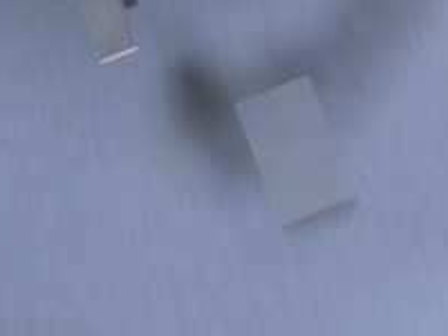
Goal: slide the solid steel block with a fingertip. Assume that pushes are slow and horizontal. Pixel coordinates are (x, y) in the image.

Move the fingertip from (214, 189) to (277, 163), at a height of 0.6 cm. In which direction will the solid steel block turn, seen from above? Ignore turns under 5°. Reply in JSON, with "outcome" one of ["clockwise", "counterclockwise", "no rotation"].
{"outcome": "no rotation"}

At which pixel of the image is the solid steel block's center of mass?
(297, 154)
